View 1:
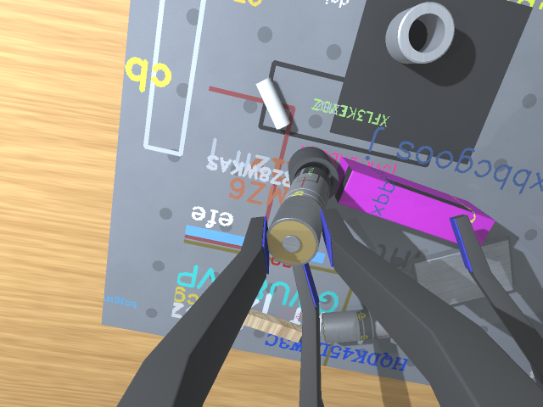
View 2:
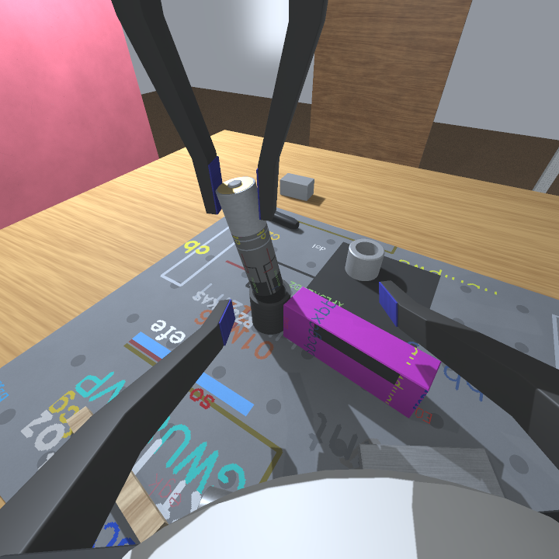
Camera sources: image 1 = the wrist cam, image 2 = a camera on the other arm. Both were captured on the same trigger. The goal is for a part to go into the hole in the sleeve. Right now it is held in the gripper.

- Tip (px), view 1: [312, 184]
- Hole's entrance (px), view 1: [314, 181]
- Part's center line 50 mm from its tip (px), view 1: [299, 221]
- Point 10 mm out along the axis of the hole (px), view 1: [316, 187]
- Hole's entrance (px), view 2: [270, 290]
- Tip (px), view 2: [267, 285]
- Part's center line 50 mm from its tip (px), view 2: [246, 219]
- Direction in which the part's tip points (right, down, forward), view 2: [0.19, 0.74, 0.64]
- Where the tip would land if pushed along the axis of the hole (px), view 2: [267, 290]
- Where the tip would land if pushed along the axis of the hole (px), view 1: [311, 181]
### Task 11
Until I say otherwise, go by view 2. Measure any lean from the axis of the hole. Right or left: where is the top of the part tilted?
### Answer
left
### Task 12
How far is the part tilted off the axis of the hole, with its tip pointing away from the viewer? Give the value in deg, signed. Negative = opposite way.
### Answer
-3
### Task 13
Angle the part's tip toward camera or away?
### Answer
away
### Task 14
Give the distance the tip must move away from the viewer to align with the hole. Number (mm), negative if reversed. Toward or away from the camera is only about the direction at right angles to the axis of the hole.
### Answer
0
